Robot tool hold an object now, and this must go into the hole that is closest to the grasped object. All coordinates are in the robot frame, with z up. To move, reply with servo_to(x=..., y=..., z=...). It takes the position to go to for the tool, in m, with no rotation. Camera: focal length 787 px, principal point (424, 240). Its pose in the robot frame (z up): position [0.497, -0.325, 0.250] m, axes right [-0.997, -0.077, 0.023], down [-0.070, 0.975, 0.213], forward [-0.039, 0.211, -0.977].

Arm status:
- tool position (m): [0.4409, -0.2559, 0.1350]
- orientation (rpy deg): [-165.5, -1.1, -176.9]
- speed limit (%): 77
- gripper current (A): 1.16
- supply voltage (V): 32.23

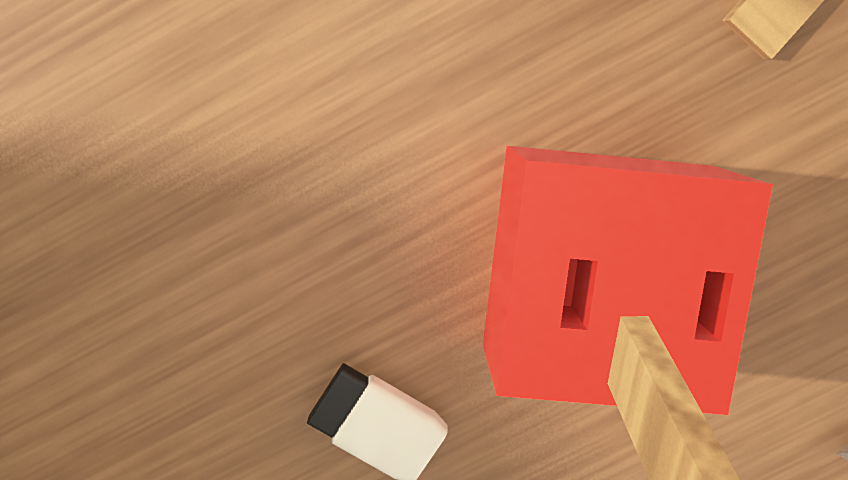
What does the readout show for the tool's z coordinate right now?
0.1350

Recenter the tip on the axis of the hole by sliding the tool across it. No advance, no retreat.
servo_to(x=0.4409, y=-0.2544, z=0.1350)
